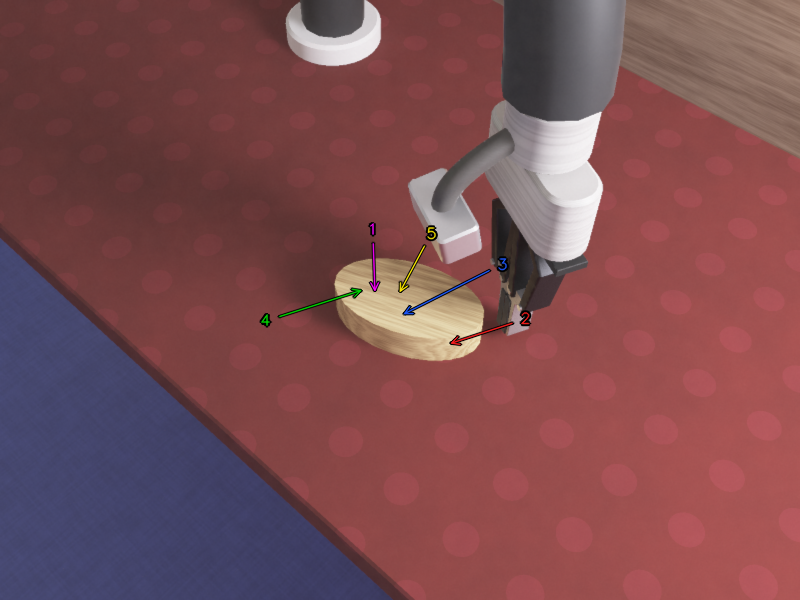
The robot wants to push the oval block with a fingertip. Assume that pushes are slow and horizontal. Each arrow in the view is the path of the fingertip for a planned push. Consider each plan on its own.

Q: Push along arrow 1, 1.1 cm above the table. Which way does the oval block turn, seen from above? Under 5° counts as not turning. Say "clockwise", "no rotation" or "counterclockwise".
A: counterclockwise

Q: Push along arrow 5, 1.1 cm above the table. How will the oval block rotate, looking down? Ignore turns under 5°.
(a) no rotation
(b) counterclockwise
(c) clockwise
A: b
